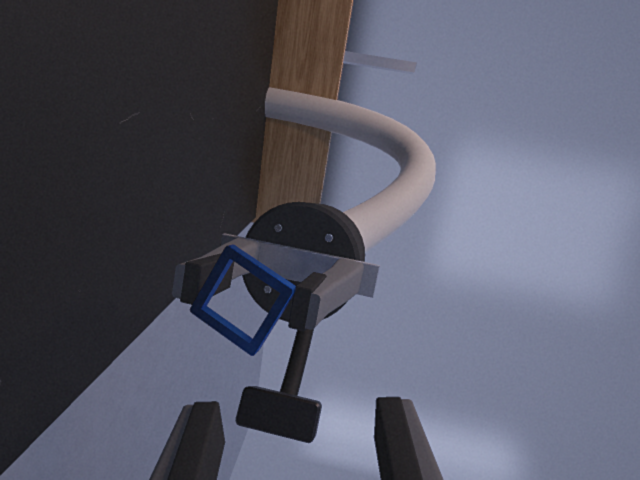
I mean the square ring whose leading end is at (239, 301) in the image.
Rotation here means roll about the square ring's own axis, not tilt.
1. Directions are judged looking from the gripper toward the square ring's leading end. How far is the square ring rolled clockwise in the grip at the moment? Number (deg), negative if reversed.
-21.5

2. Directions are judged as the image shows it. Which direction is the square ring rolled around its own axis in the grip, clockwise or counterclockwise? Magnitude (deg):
21.5° clockwise
